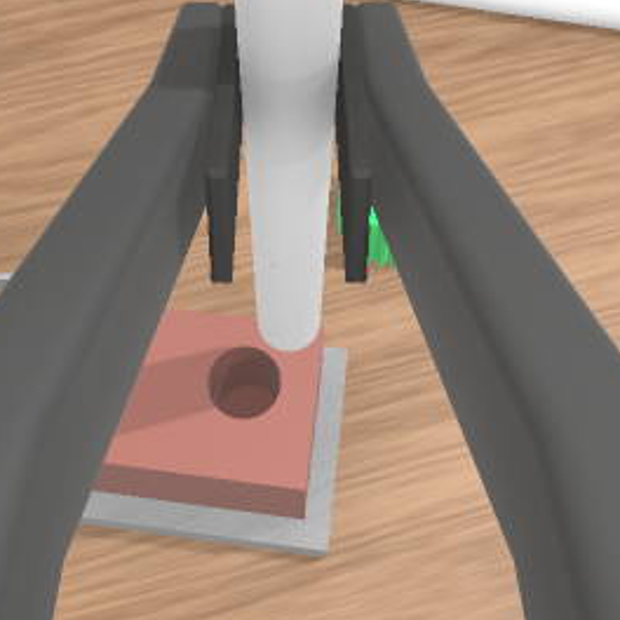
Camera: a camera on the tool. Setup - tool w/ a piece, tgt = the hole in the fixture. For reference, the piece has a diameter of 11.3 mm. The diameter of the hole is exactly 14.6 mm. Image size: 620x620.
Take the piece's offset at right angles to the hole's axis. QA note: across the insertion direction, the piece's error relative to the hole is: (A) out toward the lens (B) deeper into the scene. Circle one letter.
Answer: B
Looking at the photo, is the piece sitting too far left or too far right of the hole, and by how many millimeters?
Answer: Too far right, 9 mm
